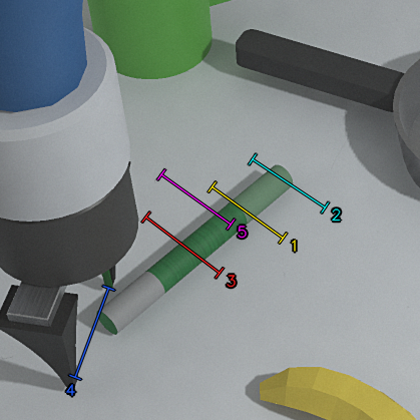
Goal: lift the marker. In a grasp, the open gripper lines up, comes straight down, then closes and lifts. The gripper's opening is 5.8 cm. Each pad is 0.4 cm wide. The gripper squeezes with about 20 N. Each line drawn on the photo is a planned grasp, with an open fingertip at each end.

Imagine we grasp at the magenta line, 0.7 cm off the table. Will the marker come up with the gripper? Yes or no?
No
